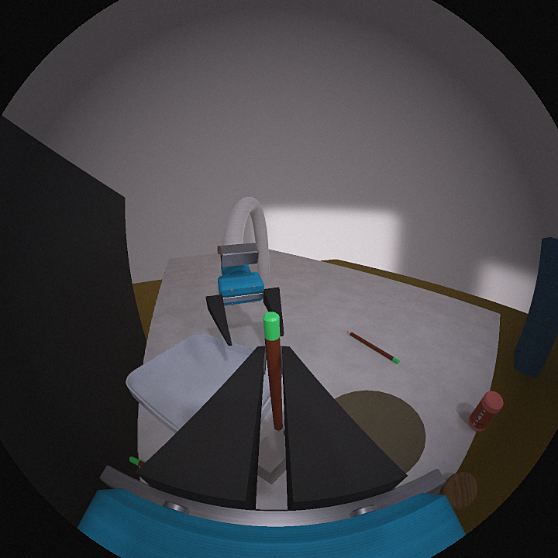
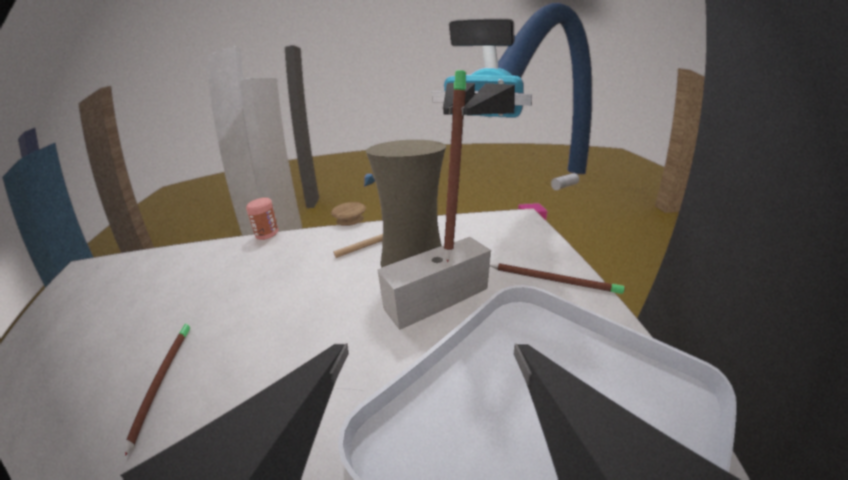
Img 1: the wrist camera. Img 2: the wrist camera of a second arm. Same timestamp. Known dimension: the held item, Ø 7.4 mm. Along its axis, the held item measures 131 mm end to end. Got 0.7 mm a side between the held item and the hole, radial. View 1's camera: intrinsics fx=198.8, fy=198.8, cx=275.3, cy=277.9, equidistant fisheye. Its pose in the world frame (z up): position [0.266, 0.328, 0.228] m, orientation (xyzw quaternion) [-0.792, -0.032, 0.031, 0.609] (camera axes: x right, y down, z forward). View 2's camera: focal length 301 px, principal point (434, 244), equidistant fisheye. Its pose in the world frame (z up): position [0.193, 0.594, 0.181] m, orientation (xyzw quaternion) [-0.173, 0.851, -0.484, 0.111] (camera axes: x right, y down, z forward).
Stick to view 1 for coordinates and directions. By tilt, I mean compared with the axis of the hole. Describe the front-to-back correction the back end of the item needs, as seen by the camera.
Leaning away from the camera
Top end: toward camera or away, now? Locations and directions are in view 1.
toward
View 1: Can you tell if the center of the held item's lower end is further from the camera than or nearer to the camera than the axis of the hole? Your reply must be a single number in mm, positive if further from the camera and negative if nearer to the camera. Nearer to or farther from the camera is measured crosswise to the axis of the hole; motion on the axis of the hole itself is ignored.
+0.9
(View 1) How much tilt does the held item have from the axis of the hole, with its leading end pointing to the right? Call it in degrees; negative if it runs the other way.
+1.1
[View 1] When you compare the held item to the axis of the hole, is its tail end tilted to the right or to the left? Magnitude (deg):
Left, 1.1°
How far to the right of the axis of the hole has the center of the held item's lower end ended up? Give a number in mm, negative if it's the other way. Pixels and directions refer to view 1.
-8.2
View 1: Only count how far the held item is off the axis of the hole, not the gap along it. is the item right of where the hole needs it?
no
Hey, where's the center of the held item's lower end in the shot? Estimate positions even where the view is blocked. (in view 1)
(278, 431)
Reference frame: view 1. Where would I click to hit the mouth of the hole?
(287, 432)
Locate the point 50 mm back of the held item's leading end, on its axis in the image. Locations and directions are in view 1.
(276, 406)
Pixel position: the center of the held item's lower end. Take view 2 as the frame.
(447, 262)
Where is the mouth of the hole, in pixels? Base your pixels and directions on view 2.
(437, 259)
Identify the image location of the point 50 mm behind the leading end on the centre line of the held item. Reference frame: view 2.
(452, 193)
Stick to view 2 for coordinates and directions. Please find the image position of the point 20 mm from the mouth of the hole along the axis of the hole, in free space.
(436, 235)
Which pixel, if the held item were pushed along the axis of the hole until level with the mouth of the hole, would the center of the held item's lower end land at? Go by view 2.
(447, 262)
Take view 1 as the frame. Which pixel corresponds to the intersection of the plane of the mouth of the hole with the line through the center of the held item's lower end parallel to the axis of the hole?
(278, 431)
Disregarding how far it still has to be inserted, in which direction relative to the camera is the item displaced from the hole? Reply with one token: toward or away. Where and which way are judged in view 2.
toward
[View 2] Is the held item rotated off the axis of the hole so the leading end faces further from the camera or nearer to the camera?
Nearer
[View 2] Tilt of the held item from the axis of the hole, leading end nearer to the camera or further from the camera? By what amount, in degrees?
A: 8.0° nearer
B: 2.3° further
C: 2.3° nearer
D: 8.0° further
A
